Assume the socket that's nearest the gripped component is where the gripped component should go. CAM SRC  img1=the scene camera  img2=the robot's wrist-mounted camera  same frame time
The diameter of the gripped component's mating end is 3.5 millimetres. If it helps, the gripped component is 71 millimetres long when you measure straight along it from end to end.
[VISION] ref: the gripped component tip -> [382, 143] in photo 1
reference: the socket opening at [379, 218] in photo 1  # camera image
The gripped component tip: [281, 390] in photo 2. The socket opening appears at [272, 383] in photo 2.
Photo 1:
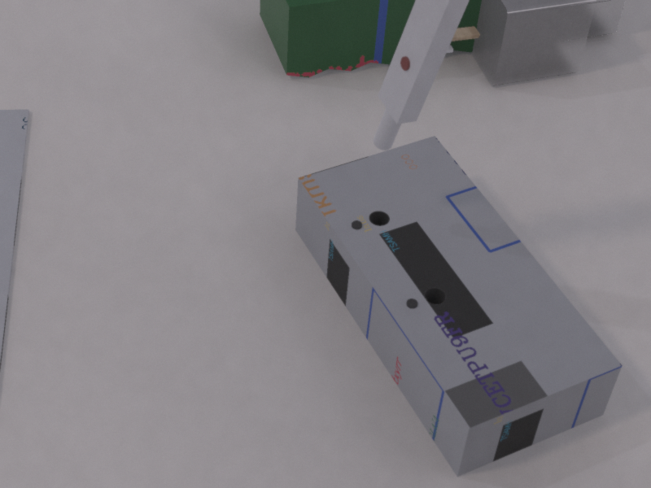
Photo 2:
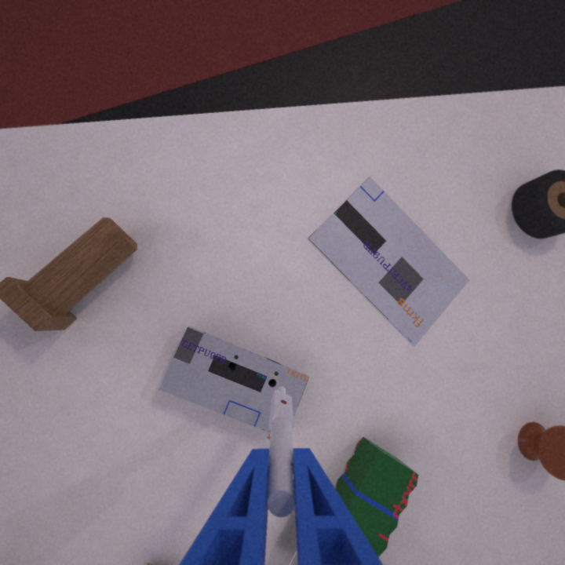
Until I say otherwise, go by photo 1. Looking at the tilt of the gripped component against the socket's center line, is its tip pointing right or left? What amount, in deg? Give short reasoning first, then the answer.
Tip at [382, 143]
20 mm back along its center line: [418, 57]
If it were straight, that would be at [393, 52]
The difference has a component of 25.5 px right
At about 6.12 px/mm, that's 25.5 / 6.12 = 4.2 mm
Its rear end leans asin(4.2 / 20) = 12° that way, so its tip points left
Answer: Left, 12°
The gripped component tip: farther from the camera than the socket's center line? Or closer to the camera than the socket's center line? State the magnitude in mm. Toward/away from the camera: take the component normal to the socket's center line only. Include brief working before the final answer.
Photo 1: tip at [382, 143], socket at [379, 218]
Photo 2: tip at [281, 390], socket at [272, 383]
Let g be the gap along the axis, d the offset away from photo 1's camera, and s the offset to the right in photo 1
s ≈ -1.1 mm
In photo 1 it looks 13.1 mm out along the axis: 0.7 g + 0.71 d = 13.1
In photo 2 it looks 4.8 mm out along the axis: 0.22 g + 0.97 d - 0.09 s = 4.8
Solving: g = 17.9 mm, d = 0.8 mm
Answer: Farther, 0.8 mm
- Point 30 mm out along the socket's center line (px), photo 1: [394, 93]
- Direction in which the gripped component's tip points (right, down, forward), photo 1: [-0.26, 0.64, 0.72]
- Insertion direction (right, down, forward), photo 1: [-0.06, 0.68, 0.73]
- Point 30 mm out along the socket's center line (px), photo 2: [283, 397]
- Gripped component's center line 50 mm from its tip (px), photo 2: [281, 451]
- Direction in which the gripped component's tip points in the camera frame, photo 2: [0.00, -0.01, 1.00]
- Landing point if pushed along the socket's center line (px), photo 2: [275, 382]
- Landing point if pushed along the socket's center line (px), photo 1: [373, 215]
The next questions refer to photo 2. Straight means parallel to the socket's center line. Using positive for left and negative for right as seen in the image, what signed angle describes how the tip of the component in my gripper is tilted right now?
-10°
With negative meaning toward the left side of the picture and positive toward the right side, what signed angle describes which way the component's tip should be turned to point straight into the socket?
-10°
